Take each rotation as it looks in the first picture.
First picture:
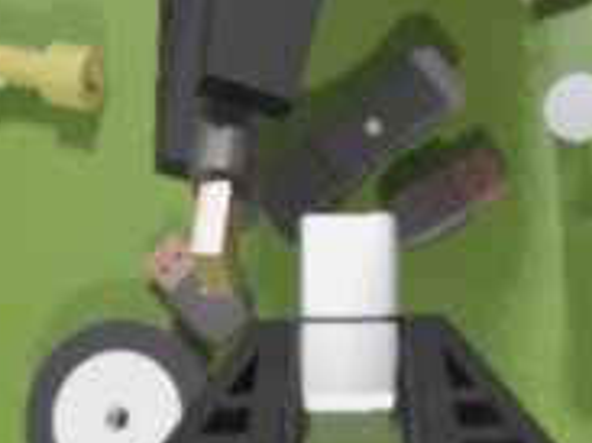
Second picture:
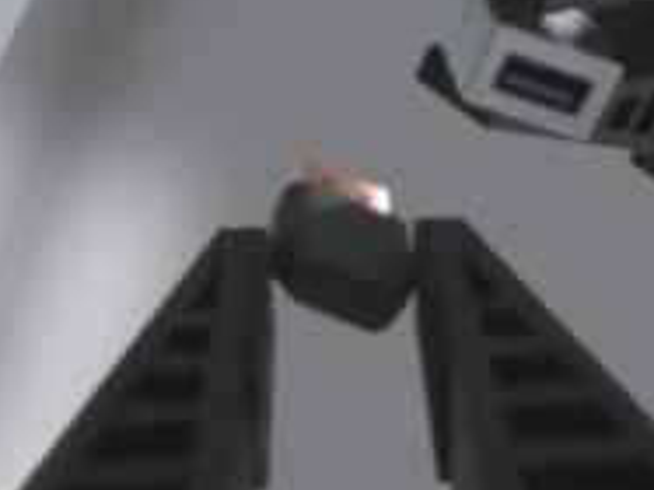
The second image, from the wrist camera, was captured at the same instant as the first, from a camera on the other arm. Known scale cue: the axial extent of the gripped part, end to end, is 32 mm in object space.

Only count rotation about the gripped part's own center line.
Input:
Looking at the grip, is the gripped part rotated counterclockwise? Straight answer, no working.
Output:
yes
